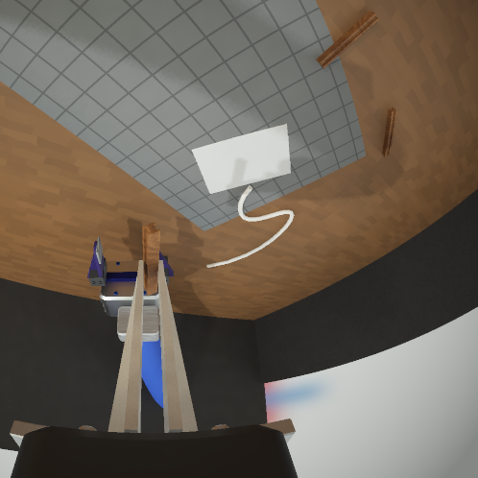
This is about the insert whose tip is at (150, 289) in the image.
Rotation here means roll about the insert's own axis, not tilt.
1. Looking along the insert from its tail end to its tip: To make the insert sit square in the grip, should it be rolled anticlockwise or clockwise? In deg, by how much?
24° clockwise
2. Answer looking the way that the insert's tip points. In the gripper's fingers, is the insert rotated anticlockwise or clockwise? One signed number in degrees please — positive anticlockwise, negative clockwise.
+24
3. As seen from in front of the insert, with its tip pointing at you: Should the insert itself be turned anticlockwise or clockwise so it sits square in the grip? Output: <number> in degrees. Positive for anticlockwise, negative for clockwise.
+24
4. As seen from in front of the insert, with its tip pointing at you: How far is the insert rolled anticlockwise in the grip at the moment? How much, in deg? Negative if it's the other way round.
-24
